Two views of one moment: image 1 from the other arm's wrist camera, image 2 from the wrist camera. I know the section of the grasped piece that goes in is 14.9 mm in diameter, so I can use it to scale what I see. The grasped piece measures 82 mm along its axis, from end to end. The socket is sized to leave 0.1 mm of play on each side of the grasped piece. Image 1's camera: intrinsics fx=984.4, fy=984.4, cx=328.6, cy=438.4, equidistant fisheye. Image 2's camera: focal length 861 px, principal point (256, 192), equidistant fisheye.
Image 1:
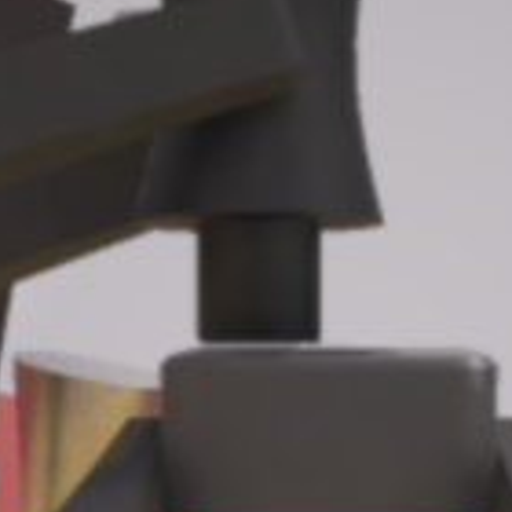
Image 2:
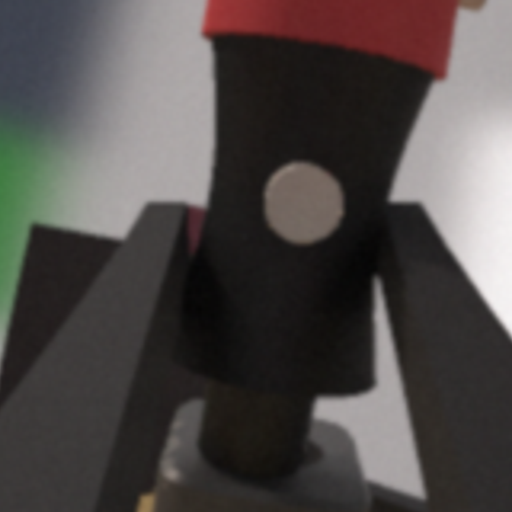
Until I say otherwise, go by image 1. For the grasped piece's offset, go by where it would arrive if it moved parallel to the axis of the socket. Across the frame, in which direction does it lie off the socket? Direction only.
left

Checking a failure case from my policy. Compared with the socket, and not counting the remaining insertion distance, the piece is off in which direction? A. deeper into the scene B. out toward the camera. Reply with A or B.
A

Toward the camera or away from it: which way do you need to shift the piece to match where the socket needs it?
Toward
